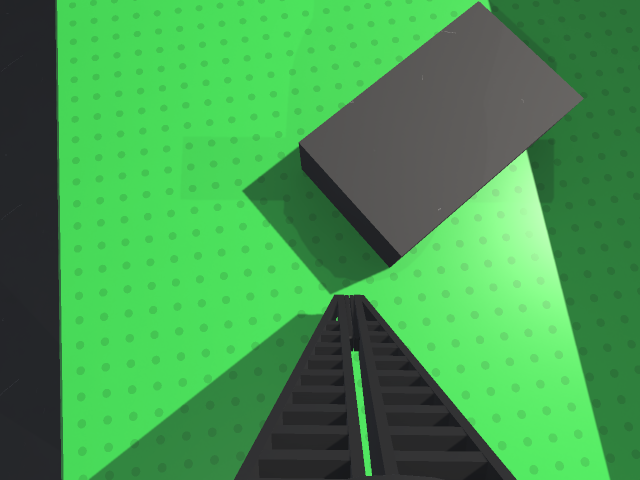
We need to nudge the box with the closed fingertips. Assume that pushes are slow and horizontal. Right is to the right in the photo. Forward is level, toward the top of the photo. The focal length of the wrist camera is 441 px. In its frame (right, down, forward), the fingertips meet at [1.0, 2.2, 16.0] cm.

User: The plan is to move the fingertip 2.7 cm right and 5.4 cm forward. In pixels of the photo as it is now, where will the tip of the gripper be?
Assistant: [417, 161]

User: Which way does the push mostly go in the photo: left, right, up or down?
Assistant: up

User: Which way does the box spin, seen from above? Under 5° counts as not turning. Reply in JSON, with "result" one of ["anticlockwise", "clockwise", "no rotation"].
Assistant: {"result": "no rotation"}
